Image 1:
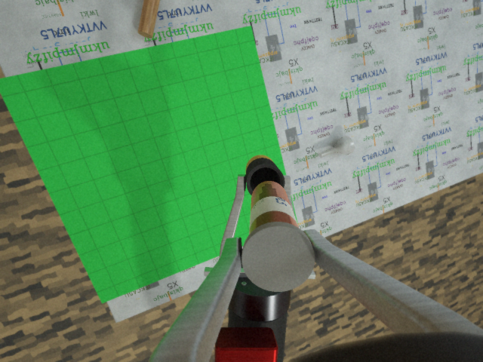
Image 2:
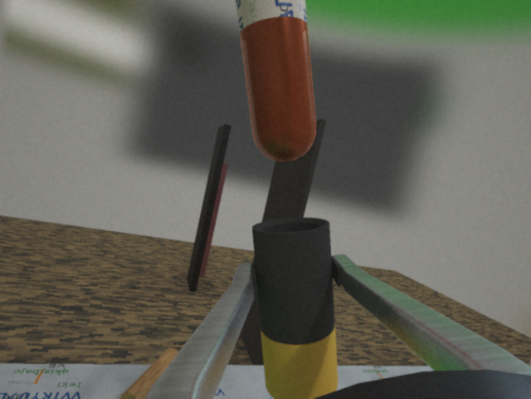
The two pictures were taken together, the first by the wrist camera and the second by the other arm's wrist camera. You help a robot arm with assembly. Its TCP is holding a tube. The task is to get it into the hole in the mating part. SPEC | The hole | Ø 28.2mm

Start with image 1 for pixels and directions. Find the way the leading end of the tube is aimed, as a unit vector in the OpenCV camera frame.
[0.05, -0.26, 0.97]
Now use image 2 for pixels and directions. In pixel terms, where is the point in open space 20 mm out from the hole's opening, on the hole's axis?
[287, 180]
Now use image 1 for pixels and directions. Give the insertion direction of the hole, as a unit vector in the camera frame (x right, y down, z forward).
[0.00, -0.21, 0.98]
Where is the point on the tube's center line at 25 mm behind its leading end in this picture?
[269, 203]
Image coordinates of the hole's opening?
[265, 183]
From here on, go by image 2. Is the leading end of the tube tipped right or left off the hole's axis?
right
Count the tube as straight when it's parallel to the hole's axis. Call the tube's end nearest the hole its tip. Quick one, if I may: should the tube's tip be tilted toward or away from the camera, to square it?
Toward
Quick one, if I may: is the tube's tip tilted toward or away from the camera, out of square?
Away
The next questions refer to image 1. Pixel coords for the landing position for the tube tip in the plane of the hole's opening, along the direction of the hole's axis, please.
[265, 186]
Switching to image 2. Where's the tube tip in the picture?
[287, 160]
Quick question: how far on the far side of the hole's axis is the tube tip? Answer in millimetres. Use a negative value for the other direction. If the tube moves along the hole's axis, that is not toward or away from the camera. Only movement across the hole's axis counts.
-3.0
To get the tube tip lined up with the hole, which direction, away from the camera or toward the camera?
away
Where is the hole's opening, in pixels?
[290, 224]
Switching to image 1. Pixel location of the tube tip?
[268, 193]
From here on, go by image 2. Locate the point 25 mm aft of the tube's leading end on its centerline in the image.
[281, 101]
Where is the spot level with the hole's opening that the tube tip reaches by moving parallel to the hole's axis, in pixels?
[291, 225]
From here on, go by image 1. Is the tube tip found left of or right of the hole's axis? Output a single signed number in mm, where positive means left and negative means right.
-0.3
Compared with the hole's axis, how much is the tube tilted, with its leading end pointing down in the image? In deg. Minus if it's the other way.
-2
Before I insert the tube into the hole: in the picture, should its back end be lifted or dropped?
Lifted
